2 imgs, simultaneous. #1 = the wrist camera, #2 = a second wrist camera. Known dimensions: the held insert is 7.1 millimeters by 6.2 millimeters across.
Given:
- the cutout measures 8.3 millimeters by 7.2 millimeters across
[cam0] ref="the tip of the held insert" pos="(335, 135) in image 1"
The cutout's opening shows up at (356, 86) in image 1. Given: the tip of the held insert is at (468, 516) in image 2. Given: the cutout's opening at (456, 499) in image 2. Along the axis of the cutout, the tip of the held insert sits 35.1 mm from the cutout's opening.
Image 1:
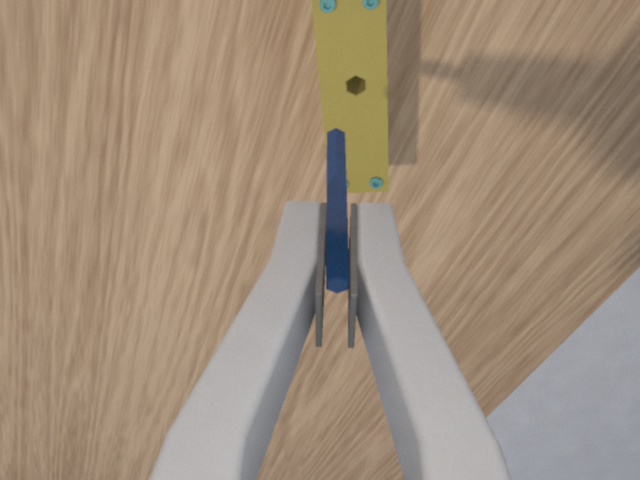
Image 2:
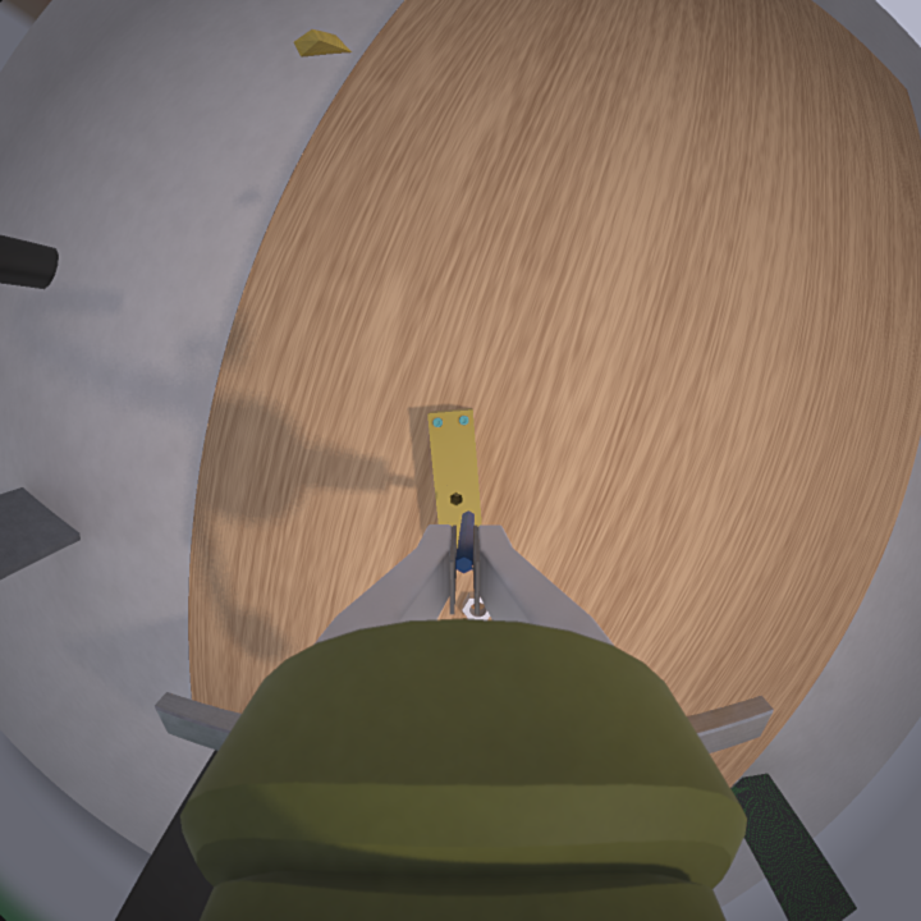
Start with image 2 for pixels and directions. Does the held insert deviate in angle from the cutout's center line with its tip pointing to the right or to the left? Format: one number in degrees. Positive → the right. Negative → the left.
+2
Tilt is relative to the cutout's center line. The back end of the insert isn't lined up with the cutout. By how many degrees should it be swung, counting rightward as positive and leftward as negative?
+2°
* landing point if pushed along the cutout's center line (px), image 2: (468, 498)
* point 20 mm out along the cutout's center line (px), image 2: (455, 509)
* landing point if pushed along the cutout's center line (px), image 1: (337, 87)
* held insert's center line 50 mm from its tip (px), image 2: (465, 549)
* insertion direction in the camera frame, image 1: [0.04, -0.67, 0.74]
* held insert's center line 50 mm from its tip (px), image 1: (337, 240)
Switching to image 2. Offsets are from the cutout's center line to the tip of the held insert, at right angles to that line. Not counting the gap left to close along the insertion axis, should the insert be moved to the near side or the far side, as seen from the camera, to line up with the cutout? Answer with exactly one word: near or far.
far
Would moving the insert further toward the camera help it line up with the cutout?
No
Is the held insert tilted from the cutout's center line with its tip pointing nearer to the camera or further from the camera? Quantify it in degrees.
further, 3°
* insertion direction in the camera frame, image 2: [-0.01, -0.17, 0.98]
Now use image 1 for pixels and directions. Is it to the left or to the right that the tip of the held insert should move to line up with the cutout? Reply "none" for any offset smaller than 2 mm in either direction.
right
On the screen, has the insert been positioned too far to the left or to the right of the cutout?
It has been positioned too far to the left.
